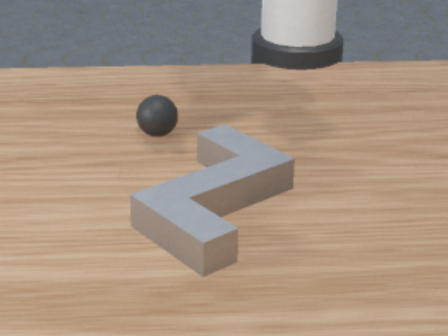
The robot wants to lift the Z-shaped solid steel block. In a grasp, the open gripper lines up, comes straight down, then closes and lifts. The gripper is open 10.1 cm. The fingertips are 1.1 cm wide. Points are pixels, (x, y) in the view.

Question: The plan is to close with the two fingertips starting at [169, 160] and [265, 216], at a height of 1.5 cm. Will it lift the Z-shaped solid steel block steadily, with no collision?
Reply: Yes.
